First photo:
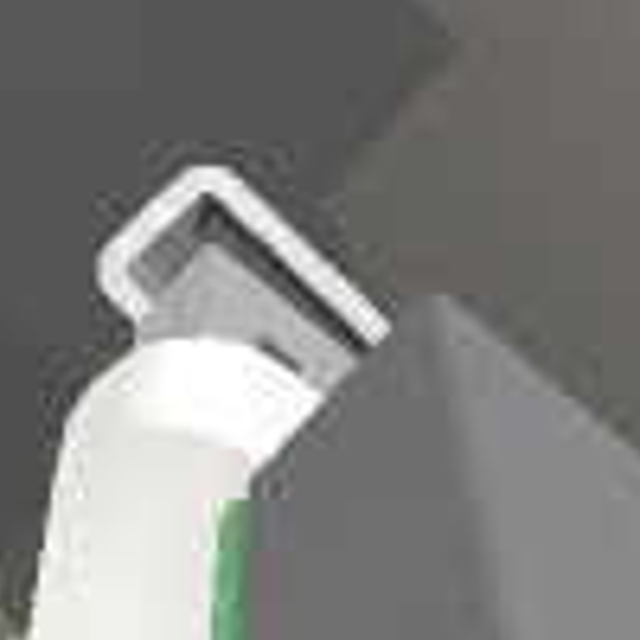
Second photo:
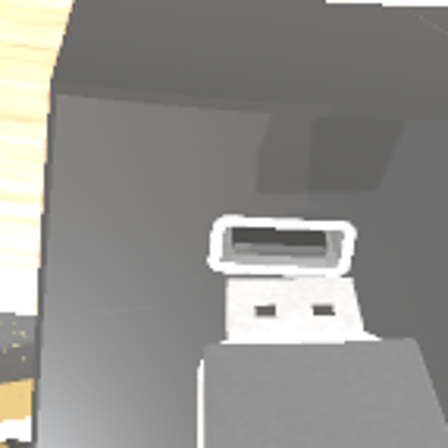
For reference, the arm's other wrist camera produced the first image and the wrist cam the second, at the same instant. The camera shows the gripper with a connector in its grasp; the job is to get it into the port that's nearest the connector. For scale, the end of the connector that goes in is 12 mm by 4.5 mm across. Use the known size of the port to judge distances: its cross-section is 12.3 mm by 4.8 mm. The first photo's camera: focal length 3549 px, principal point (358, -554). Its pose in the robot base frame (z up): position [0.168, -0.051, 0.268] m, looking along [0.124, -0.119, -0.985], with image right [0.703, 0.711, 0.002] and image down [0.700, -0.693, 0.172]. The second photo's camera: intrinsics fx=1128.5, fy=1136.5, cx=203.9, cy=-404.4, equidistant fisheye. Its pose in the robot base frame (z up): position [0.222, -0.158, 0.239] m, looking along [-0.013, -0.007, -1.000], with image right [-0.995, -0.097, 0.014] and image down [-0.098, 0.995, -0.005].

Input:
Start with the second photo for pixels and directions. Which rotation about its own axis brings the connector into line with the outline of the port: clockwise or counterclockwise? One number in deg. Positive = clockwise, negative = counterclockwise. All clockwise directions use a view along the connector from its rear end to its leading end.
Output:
+4
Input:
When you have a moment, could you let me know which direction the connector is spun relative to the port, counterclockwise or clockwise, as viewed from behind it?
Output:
Counterclockwise
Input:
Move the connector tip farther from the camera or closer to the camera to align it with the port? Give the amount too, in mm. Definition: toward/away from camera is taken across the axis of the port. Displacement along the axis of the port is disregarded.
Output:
closer, 1.4 mm
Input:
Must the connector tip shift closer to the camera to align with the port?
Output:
yes
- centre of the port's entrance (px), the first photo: (276, 334)
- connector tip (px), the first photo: (295, 381)
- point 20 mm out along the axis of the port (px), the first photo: (264, 585)
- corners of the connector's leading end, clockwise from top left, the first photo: (211, 237), (457, 437), (377, 523), (131, 325)
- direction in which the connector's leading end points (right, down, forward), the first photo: [-0.01, -0.17, 0.99]
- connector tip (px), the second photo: (288, 295)
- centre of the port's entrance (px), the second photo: (282, 247)
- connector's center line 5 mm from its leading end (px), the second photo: (292, 324)
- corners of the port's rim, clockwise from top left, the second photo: (224, 224), (345, 230), (338, 268), (219, 262)
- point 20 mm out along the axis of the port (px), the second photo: (299, 364)
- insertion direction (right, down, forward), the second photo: [-0.01, 0.01, 1.00]
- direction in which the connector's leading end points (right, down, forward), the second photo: [-0.01, 0.00, 1.00]
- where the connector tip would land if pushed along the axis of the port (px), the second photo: (282, 258)
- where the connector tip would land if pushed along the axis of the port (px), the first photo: (297, 306)
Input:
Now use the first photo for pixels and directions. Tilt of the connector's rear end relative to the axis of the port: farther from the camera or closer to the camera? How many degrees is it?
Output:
0 deg
